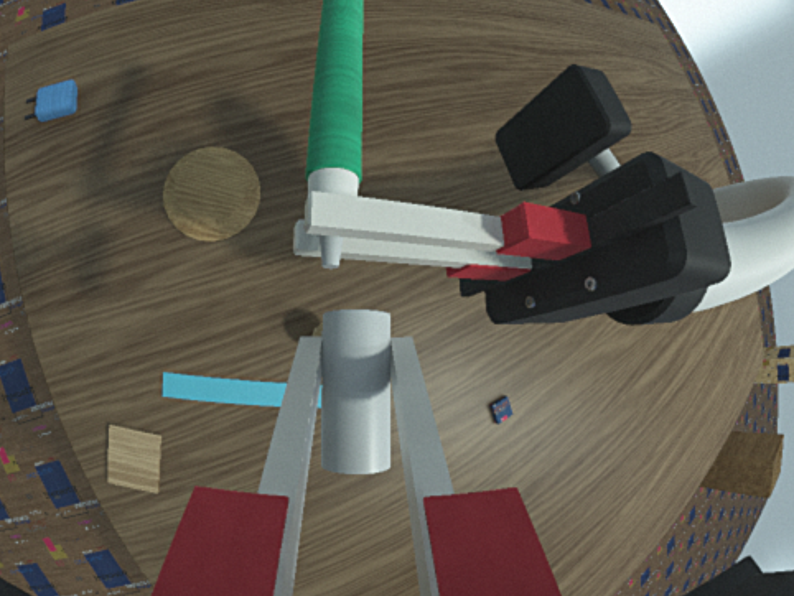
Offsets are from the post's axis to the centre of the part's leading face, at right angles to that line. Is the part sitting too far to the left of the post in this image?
No
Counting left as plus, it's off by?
-7.8 mm
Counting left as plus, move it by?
7.8 mm
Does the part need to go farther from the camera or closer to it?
Closer to the camera, by 8.4 mm.
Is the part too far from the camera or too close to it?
Too far from the camera, by 8.4 mm.
